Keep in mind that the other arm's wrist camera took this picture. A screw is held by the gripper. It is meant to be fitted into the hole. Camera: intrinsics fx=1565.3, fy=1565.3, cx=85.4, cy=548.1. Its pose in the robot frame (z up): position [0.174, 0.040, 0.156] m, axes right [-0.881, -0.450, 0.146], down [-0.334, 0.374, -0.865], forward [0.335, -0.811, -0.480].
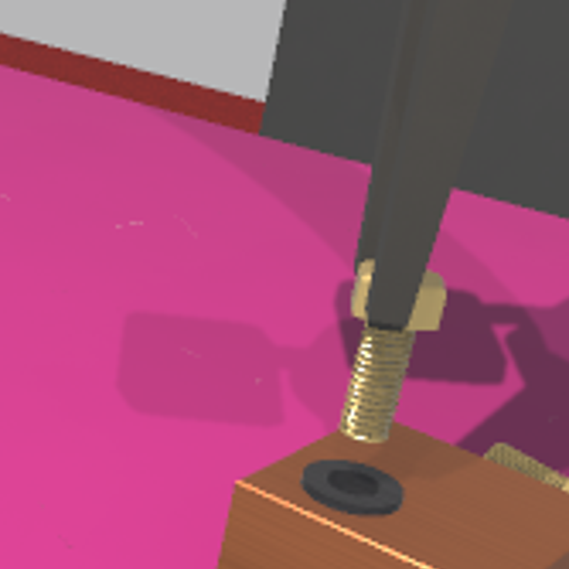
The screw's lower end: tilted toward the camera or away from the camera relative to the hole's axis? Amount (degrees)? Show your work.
If it were straight, the screw would be seen about 67° from end-on
It's seen about 68° from end-on
Its top leans 68 - 67 = 1° away from the camera, so its lower end points toward the camera
Final answer: 1° toward
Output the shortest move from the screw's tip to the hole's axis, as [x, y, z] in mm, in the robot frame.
[-0.5, -0.2, 0.0]
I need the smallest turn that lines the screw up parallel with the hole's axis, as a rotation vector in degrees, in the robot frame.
[0, 0, 0]
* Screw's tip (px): (363, 432)
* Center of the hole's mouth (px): (353, 482)
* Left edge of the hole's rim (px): (325, 475)
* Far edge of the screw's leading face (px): (366, 423)
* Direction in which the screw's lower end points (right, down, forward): [-0.14, 0.87, 0.48]
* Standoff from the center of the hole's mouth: 10.7 mm
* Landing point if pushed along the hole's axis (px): (351, 482)
